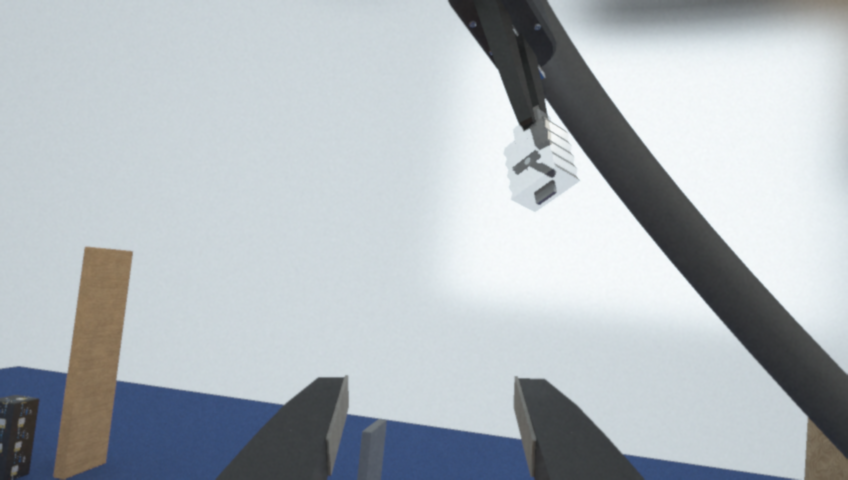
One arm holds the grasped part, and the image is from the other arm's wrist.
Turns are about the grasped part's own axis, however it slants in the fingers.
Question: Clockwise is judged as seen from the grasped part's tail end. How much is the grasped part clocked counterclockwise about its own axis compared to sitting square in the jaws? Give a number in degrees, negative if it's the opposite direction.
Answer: -19.2
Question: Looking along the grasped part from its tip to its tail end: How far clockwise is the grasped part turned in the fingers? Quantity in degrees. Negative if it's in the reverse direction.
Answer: -19.2
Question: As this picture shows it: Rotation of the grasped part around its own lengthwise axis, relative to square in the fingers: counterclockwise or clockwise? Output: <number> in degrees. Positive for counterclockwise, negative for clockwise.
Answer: 19.2
